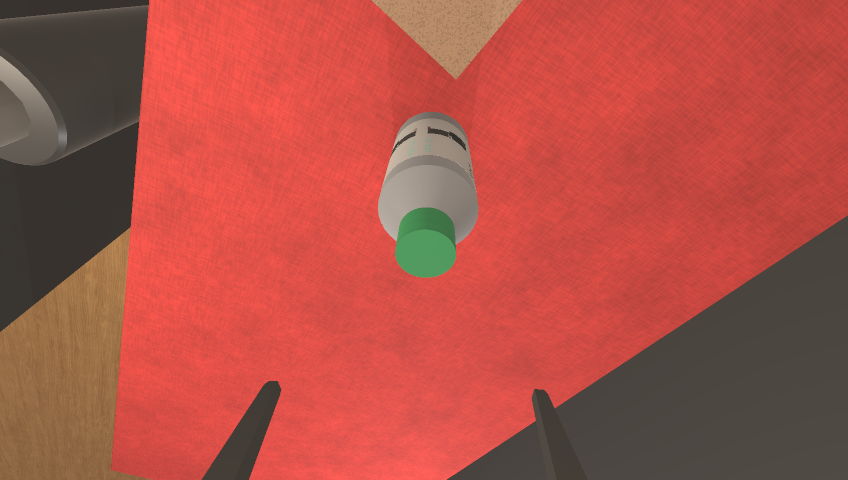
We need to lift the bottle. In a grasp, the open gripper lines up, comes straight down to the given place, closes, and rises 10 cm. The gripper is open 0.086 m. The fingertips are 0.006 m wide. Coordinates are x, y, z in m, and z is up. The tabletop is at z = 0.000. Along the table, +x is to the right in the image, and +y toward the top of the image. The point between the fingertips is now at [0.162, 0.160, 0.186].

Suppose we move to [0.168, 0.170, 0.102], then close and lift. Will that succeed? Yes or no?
Yes

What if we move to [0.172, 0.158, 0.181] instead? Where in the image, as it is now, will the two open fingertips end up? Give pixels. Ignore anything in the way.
[315, 376] and [559, 384]

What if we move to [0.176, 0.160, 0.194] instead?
[315, 408] and [584, 418]

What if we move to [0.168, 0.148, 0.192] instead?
[298, 420] and [548, 429]

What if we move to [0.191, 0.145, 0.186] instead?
[369, 411] and [609, 419]
